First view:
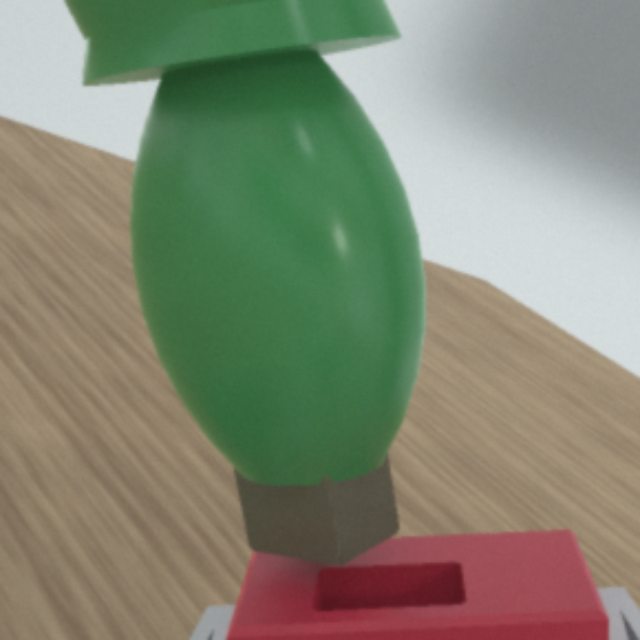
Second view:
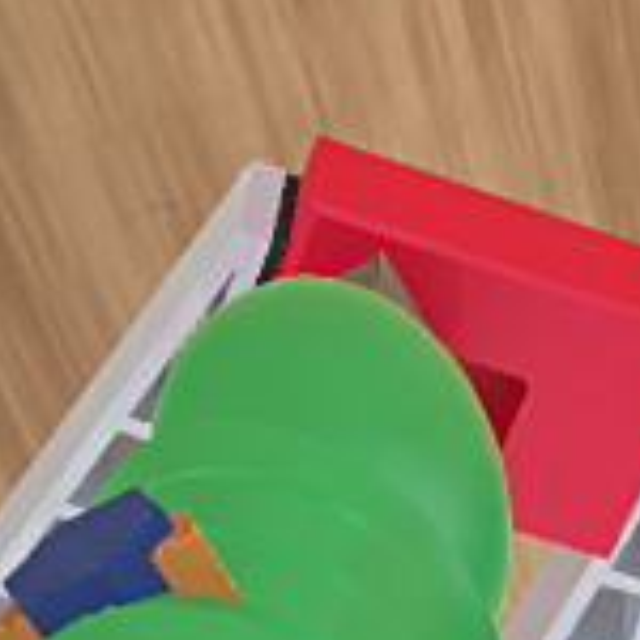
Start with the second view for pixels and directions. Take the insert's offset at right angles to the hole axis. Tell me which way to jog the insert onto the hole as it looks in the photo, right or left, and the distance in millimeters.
Right, 5 millimeters
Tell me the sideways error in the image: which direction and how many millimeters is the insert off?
Left, 5 mm
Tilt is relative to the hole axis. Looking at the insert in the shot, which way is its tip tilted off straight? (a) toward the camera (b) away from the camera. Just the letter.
b
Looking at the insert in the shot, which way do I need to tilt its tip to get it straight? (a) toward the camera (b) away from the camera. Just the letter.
a
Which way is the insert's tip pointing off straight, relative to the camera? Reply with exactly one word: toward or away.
away
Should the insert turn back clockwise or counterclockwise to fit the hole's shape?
counterclockwise
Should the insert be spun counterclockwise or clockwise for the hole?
Counterclockwise
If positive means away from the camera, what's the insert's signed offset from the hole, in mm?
-8 mm
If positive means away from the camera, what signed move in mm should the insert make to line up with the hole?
+8 mm
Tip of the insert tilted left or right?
Right
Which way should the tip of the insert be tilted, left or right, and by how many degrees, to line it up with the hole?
Left, 6 degrees
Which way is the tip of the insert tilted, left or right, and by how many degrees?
Right, 6 degrees
